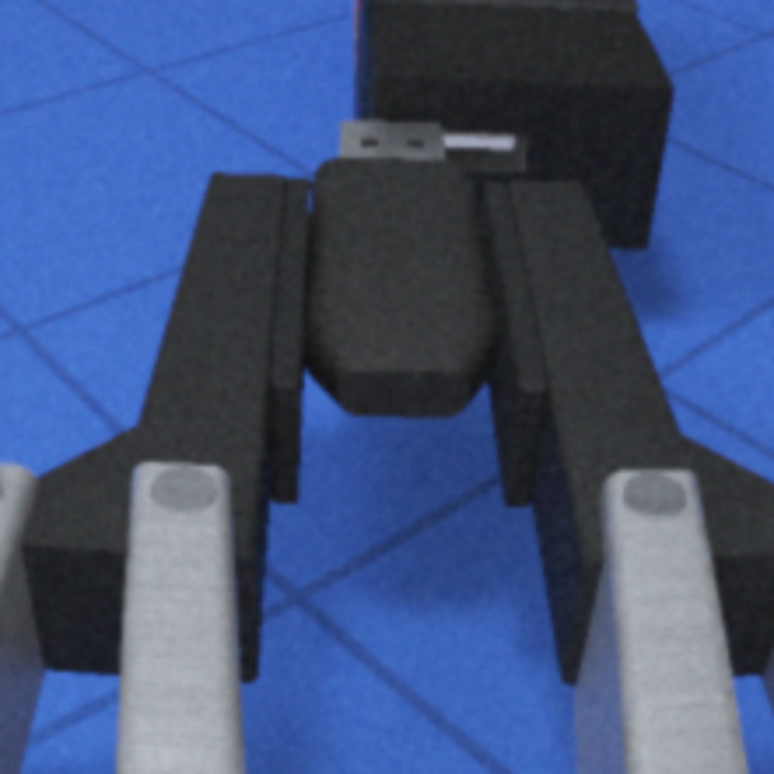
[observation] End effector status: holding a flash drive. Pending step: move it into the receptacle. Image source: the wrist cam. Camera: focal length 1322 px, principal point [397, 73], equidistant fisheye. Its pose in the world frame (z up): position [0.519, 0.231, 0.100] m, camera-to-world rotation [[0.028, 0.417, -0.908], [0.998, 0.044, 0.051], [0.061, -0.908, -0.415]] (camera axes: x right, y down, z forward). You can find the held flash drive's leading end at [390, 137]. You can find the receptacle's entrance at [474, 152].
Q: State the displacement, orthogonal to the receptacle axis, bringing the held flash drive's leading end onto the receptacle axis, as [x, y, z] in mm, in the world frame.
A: [0.0, 10.3, -2.3]
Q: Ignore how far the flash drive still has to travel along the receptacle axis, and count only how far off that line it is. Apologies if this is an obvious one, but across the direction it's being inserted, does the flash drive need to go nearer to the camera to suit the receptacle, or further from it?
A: further
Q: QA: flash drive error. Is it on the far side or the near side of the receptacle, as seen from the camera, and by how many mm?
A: Near side, 4 mm
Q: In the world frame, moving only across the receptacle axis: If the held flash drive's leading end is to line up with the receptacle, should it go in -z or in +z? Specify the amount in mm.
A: 2 mm -z
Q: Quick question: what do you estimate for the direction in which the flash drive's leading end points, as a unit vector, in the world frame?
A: [-1.00, 0.00, 0.00]
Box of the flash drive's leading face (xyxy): [338, 119, 442, 156]
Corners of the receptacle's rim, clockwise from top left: [423, 131], [527, 135], [523, 172], [420, 168]
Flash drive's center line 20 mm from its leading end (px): [394, 226]
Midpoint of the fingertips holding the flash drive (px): [394, 235]
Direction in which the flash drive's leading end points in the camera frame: [-0.03, -0.42, 0.91]
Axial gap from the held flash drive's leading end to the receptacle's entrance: 2 mm
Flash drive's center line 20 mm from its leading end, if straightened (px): [394, 226]
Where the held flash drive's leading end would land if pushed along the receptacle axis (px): [389, 131]
